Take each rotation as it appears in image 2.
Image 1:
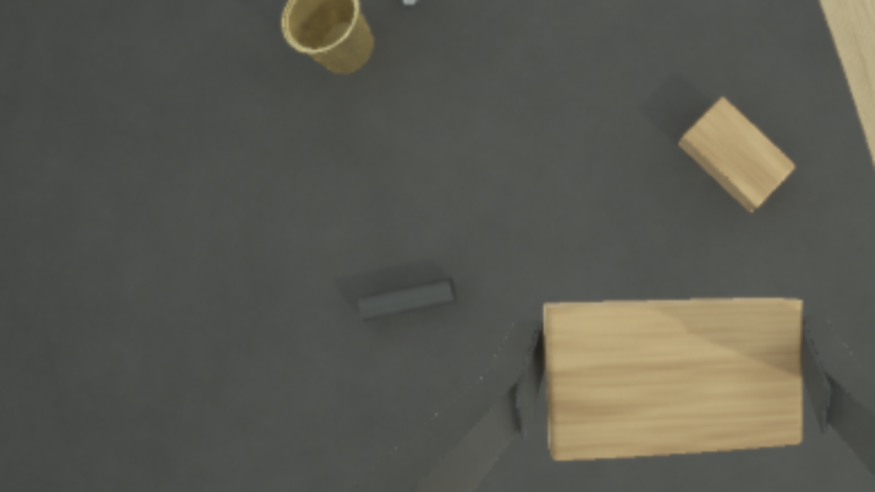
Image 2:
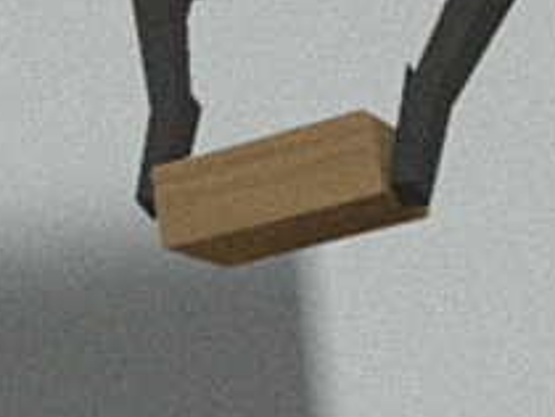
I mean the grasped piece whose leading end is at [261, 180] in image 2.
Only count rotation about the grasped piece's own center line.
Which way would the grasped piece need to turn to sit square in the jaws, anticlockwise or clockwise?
Clockwise
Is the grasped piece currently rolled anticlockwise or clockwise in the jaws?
Anticlockwise
